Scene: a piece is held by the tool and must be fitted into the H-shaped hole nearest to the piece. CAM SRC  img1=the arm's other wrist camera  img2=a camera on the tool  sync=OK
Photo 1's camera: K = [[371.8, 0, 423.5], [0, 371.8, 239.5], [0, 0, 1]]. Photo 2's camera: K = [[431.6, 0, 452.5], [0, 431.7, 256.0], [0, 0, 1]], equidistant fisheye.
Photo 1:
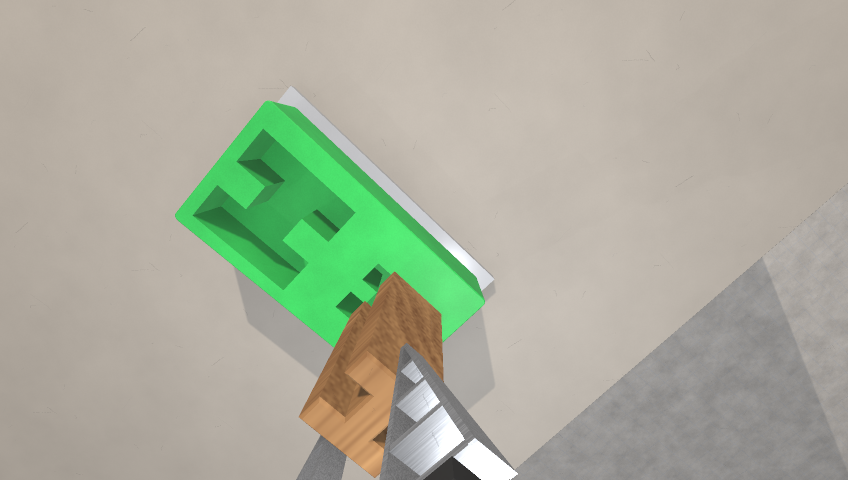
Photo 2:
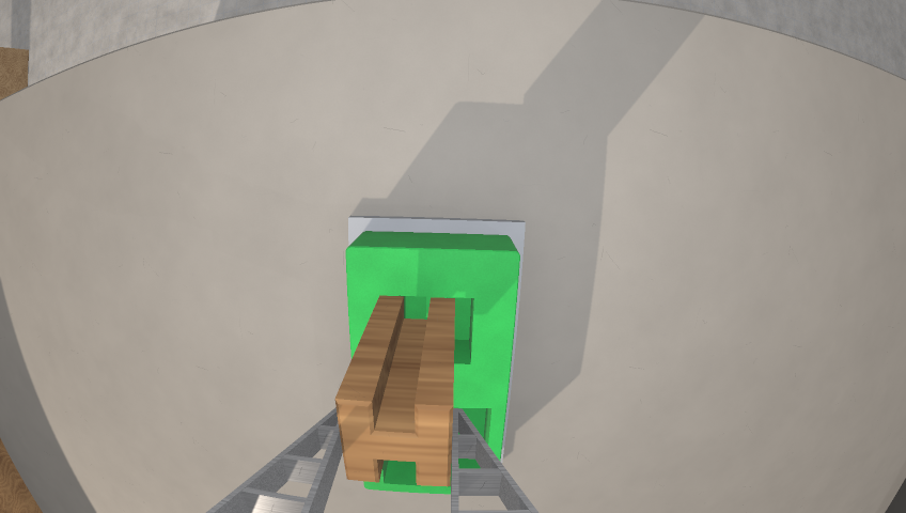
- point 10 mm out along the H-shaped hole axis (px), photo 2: (434, 339)
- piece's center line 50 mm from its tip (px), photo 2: (407, 383)
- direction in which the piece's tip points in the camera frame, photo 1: [0.03, -0.23, 0.97]
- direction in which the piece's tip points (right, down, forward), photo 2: [0.01, -0.29, 0.96]
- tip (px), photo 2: (417, 329)

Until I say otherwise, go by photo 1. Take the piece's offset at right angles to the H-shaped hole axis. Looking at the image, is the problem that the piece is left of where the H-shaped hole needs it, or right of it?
It's right of it.

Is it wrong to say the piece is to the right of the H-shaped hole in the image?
No

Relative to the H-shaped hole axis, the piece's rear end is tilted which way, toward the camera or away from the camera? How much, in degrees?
toward, 1 degree
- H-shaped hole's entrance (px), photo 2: (435, 331)
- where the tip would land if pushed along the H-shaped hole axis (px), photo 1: (398, 303)
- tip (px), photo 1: (396, 313)
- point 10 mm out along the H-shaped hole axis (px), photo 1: (378, 313)
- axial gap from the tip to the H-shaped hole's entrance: 13.5 mm

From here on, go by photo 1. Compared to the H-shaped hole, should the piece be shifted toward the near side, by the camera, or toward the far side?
Toward the far side, 4.3 mm.

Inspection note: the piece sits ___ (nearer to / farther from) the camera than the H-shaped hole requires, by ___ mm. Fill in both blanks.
Nearer to, 4.3 mm
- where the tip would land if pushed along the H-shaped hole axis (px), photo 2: (419, 319)
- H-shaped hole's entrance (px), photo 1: (380, 306)

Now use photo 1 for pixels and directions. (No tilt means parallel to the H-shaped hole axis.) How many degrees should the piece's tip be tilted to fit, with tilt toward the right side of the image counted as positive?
-2°

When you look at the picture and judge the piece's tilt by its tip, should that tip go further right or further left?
The tip should go further left.
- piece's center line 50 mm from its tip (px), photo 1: (385, 358)
